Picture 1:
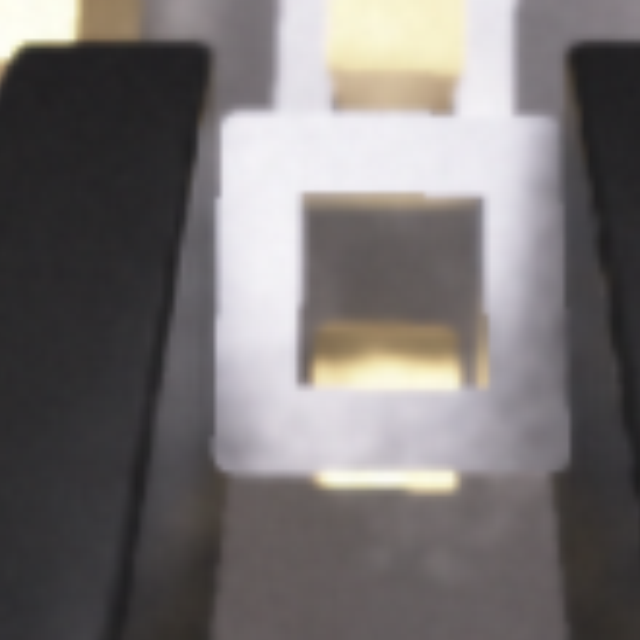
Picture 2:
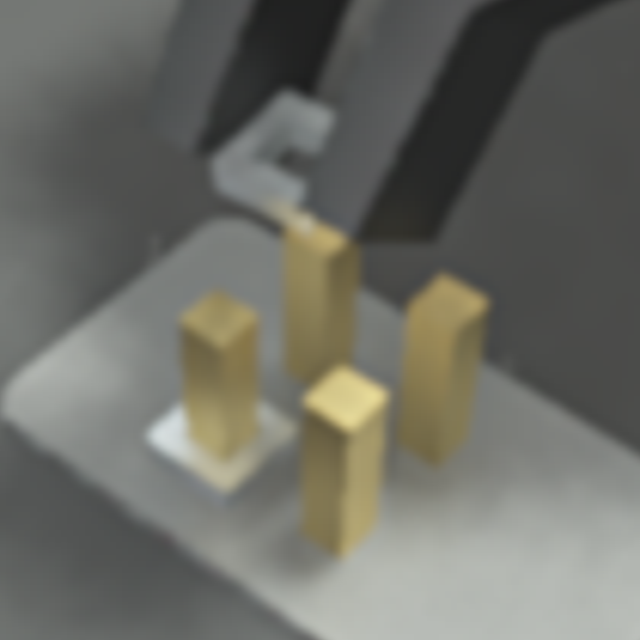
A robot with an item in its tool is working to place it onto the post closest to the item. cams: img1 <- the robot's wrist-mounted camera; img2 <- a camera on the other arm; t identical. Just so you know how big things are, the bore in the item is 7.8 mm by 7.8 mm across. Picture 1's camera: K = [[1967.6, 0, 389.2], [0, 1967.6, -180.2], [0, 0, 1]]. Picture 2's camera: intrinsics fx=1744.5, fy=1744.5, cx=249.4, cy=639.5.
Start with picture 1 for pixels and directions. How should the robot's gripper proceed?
Swing the item's rear end 4 deg to the left and 6 deg toward the bottom of the picture, pivoting on its leading end. Shift the item 5.3 mm toward the bottom of the picture. Then slide it straight on.
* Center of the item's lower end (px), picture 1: [385, 298]
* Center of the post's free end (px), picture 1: [384, 407]
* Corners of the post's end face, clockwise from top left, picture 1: [315, 331], [458, 335], [454, 485], [309, 481]
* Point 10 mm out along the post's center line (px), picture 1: [384, 421]
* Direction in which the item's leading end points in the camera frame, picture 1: [-0.07, 0.32, 0.94]
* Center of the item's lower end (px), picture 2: [298, 176]
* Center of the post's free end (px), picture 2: [323, 229]
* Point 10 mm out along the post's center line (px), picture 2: [325, 168]
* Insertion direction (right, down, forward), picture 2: [0.01, 0.55, 0.83]
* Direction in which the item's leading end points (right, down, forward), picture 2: [0.12, 0.52, 0.85]
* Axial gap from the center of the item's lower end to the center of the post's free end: 12.4 mm
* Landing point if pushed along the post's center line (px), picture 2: [297, 252]
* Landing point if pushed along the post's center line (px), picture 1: [386, 296]
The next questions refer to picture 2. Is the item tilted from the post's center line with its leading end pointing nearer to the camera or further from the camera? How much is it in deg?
2 deg further
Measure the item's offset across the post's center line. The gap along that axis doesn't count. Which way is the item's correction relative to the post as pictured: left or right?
Right
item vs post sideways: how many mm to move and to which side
3.2 mm, right
